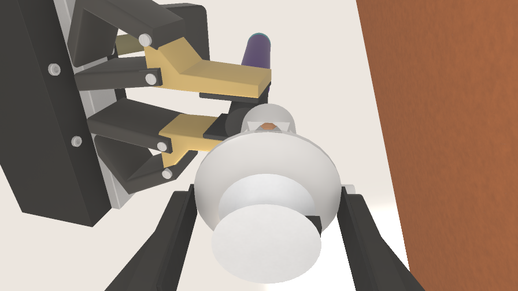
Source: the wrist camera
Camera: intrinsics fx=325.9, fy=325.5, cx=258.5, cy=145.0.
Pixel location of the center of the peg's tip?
(246, 127)
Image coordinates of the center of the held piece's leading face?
(268, 127)
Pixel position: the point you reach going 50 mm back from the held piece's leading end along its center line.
(266, 214)
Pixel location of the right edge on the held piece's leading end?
(294, 130)
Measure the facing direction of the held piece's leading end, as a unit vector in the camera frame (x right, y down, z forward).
[0.03, -0.49, 0.87]
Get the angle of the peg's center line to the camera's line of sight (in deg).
26°
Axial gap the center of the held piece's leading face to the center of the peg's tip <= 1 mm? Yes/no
Yes
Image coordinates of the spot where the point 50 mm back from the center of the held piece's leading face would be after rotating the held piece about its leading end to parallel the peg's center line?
(266, 214)
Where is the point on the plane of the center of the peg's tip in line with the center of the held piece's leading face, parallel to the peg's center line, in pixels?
(268, 127)
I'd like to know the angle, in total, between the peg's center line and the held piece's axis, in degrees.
0°
